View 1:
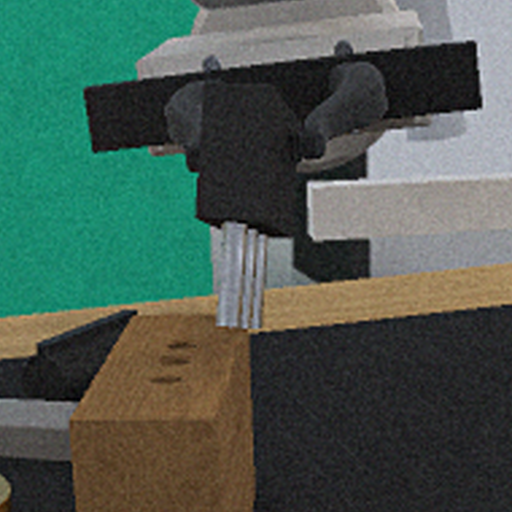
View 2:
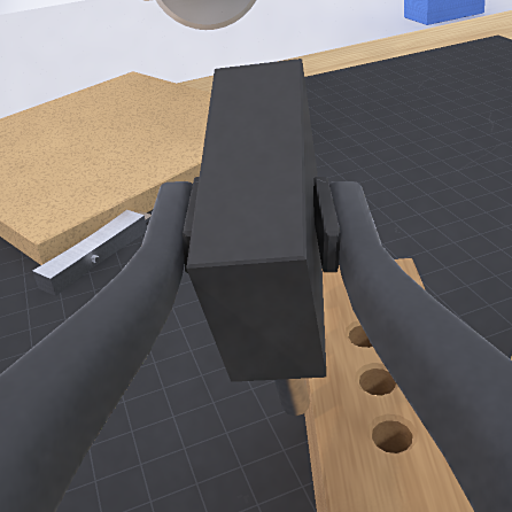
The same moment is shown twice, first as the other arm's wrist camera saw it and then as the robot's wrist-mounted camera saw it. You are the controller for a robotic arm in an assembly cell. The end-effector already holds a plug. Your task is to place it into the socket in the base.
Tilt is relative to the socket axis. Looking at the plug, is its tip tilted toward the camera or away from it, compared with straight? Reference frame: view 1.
toward
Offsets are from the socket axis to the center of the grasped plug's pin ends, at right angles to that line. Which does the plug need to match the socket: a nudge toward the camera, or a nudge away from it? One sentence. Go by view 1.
It needs a nudge away from the camera.
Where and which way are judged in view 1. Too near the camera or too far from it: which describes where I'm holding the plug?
Too near the camera.
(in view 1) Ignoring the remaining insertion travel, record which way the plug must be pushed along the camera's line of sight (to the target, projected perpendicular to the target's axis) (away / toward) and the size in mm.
Away, 5.4 mm
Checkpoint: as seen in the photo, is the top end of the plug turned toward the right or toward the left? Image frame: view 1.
right
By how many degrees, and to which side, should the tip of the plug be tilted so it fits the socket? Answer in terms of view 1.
6.7° to the right
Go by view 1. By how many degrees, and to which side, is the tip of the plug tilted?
6.7° to the left
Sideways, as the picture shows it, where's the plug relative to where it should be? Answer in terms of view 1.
Too far right
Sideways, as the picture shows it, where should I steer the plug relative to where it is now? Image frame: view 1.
Further left
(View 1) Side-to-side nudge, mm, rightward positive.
-13.3 mm
